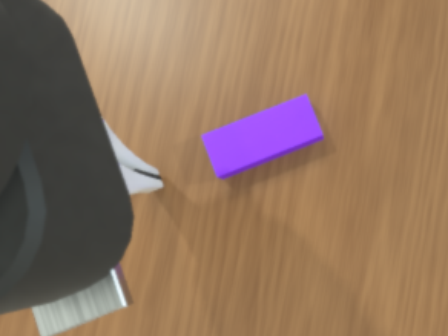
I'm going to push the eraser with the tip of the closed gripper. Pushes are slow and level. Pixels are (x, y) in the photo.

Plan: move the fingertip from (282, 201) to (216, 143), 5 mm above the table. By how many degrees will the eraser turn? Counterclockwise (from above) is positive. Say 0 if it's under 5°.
-35
